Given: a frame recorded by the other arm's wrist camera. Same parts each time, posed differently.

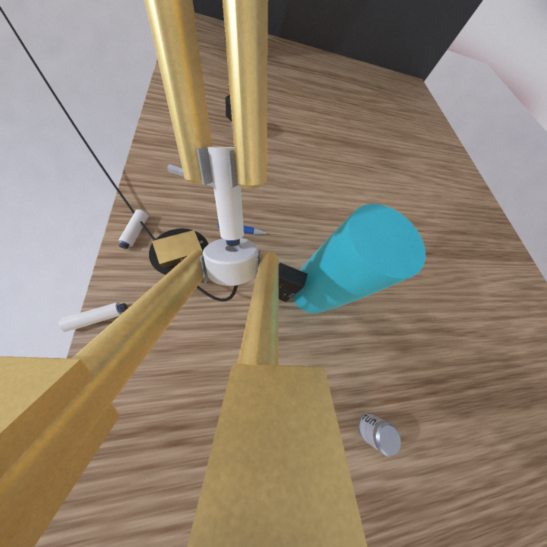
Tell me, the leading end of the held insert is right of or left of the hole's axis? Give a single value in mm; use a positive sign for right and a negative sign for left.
0.0
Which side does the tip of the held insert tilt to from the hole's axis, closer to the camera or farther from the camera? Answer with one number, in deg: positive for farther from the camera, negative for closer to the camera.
0.0
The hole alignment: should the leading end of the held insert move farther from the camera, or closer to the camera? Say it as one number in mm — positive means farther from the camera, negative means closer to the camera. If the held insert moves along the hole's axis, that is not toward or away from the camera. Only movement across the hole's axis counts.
0.0

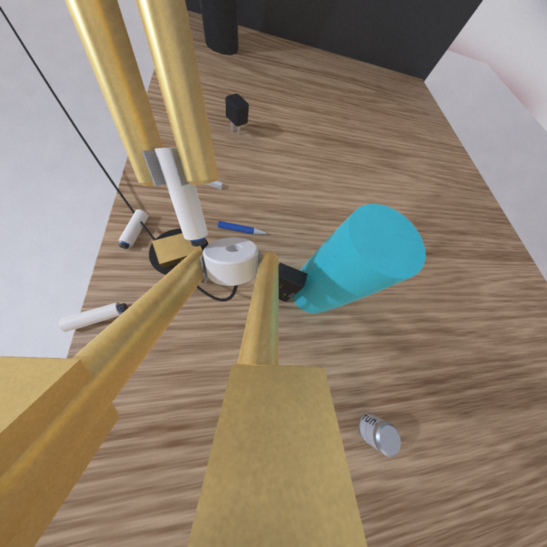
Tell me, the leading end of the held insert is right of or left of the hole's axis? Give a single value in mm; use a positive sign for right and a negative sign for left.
-20.7
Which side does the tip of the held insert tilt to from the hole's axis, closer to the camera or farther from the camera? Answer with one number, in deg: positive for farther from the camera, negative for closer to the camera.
-4.2

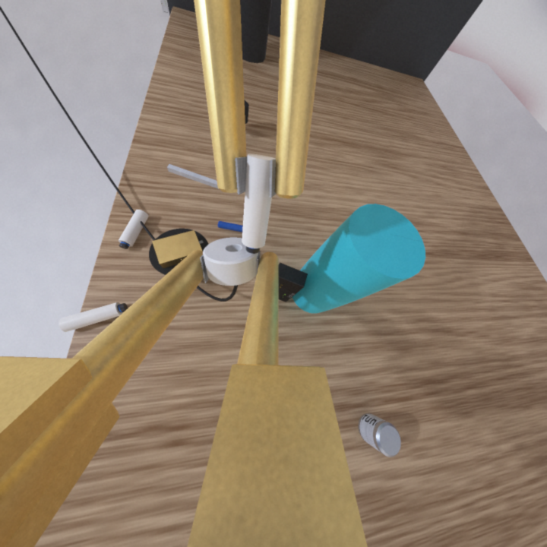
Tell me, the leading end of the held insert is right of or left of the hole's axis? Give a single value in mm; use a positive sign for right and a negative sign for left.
11.7
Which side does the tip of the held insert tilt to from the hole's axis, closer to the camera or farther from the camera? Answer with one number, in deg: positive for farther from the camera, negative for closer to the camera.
3.6
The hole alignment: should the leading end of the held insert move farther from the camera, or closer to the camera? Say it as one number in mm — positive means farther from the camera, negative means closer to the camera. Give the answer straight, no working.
5.5
